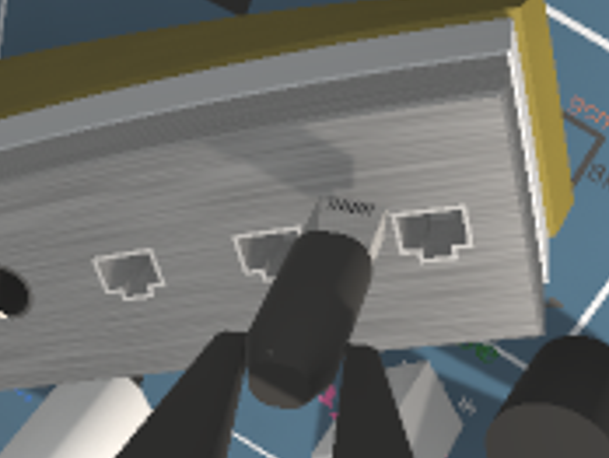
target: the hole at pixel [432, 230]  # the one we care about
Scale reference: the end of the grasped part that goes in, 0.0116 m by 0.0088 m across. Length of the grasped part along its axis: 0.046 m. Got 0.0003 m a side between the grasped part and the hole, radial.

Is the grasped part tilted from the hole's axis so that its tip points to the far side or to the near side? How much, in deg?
Near side, 4°

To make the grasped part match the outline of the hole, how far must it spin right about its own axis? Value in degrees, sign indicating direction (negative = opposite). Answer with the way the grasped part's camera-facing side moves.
-18

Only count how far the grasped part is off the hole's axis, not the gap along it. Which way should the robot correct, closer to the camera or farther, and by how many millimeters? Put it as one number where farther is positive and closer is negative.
+2.9 mm

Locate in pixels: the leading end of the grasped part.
[352, 216]

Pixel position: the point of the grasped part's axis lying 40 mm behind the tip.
[289, 360]

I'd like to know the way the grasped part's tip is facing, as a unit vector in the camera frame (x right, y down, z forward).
[0.21, -0.67, 0.71]

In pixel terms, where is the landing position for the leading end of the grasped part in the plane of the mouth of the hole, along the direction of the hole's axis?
[359, 195]

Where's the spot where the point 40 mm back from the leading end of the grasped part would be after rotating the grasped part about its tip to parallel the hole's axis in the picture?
[305, 349]
